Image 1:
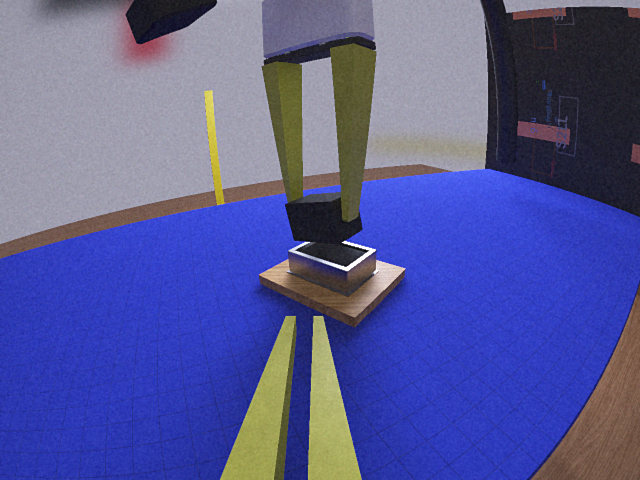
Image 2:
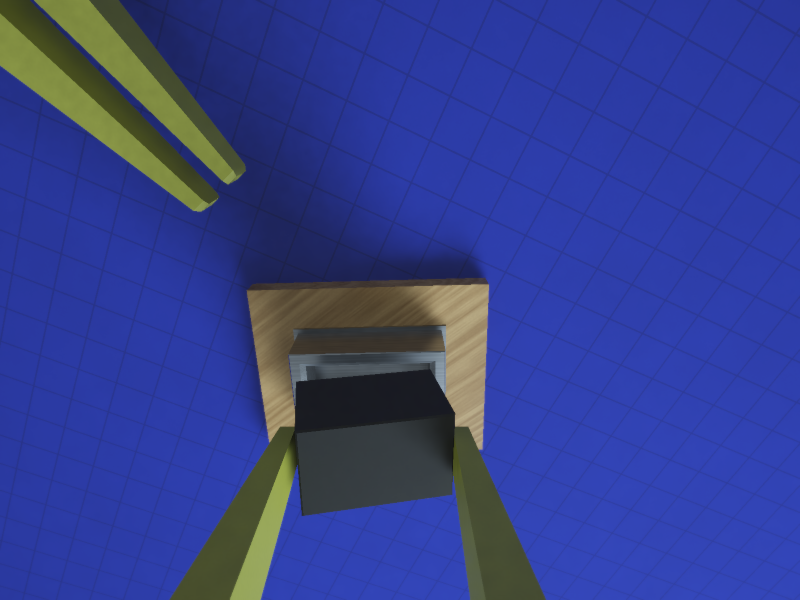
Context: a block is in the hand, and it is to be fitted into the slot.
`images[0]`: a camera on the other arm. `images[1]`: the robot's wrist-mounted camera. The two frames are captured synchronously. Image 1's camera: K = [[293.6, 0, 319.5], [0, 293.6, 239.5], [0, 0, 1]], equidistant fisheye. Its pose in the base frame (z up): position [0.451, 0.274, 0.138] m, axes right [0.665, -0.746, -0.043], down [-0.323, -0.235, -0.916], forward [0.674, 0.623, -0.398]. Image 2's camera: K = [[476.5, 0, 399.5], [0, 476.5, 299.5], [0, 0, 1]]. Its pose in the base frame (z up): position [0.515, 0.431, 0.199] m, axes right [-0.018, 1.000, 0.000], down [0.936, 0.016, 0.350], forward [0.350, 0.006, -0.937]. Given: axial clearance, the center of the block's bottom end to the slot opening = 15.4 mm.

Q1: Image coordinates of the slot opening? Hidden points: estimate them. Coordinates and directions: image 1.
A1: (331, 250)
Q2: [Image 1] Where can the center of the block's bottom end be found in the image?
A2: (327, 235)
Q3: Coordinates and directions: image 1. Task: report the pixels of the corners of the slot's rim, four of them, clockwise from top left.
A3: (297, 250), (320, 237), (367, 250), (345, 265)
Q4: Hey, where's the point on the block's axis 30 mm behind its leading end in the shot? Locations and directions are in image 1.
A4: (319, 200)
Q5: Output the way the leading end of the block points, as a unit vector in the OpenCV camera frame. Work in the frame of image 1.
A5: [0.21, 0.93, 0.30]
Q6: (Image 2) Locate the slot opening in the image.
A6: (369, 401)
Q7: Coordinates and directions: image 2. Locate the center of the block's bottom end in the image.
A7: (365, 411)
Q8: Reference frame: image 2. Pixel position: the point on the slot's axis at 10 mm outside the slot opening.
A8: (367, 415)
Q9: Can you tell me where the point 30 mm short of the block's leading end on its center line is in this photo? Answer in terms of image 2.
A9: (377, 461)
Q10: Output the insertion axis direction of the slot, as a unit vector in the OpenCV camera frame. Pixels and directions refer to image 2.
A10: [0.00, -0.35, 0.94]
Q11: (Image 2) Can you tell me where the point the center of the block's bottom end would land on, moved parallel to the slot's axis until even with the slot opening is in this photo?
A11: (368, 390)
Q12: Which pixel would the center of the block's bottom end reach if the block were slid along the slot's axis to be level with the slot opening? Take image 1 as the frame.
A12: (328, 252)
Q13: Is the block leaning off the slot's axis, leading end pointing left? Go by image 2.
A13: yes
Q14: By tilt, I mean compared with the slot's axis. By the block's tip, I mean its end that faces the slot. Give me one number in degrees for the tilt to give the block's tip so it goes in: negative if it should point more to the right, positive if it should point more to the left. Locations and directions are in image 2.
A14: -11°
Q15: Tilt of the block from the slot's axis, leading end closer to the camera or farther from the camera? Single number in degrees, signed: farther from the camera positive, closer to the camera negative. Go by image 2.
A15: +4
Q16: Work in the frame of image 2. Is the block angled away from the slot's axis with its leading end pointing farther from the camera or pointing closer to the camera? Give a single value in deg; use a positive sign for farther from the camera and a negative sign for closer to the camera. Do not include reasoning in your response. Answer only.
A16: +4
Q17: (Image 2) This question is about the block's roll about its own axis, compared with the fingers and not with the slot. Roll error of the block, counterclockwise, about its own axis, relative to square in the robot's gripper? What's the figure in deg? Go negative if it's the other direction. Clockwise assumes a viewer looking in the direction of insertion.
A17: 0
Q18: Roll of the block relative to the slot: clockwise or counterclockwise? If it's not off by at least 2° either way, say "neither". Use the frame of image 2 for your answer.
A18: neither
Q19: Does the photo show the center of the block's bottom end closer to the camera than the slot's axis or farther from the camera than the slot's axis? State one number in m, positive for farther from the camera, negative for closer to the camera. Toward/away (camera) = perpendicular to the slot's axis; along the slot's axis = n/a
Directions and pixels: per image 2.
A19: -0.0053
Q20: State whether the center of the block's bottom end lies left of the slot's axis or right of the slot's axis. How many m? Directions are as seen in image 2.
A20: left, 0.0010 m
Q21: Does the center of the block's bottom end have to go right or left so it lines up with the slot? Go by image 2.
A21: right
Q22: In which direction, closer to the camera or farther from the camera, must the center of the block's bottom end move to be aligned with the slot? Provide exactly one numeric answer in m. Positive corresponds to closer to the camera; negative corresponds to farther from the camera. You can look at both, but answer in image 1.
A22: -0.0043
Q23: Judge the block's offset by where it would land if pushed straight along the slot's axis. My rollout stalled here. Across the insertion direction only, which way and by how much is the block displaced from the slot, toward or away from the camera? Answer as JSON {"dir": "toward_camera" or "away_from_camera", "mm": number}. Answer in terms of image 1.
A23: {"dir": "toward_camera", "mm": 4.3}
